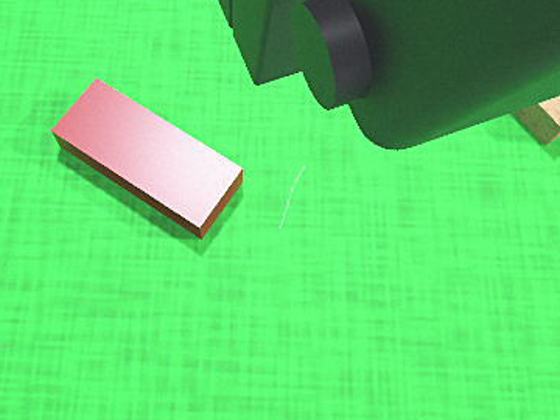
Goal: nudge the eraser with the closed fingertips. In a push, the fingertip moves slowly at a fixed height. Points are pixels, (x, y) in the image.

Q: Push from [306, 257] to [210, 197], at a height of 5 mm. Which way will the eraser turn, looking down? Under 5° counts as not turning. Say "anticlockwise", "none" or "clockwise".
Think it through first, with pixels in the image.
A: In the image, it goes mostly left.
The center of mass is at [147, 157].
The push's line passes through the center of mass.
Pushing left, through the center of mass, slides it with almost no turn.
Answer: none
